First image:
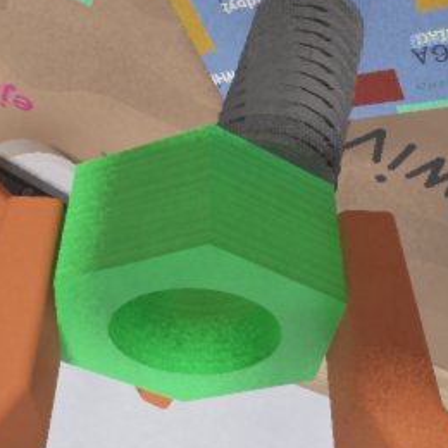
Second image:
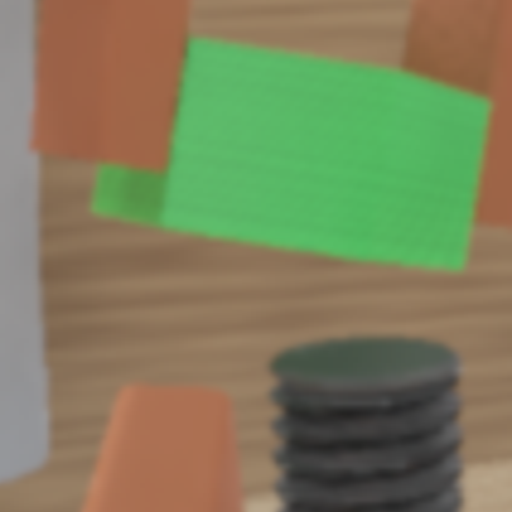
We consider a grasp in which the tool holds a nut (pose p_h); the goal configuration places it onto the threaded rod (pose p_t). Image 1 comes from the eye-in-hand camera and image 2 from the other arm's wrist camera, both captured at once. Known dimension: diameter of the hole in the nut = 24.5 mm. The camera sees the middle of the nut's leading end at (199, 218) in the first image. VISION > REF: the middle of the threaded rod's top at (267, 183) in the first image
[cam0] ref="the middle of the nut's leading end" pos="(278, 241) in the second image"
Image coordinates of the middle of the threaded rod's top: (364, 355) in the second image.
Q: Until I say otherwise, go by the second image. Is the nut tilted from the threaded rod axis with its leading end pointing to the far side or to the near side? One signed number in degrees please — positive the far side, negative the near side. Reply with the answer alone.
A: -7

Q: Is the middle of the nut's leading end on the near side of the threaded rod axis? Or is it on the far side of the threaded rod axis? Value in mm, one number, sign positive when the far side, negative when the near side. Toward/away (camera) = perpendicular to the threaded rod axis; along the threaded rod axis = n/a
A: -0.1

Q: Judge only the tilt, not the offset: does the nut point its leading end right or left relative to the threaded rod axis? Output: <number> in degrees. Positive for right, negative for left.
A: -11

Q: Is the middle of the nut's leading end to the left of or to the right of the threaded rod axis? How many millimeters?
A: 9.8 mm left

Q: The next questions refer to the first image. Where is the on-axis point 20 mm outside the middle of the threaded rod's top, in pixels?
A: (241, 278)

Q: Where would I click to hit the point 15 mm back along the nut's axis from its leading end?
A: (195, 301)

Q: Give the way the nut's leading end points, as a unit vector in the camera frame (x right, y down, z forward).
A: [0.04, -0.73, 0.68]

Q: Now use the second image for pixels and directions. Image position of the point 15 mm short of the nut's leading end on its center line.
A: (297, 116)

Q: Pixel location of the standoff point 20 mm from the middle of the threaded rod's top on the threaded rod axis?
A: (359, 189)

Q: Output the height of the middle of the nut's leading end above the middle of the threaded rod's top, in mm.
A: 14.1

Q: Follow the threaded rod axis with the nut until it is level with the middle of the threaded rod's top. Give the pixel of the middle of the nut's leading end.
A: (282, 358)

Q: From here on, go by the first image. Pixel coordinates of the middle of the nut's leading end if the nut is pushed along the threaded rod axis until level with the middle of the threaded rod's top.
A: (220, 154)

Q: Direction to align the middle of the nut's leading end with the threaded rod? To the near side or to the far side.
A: Far side
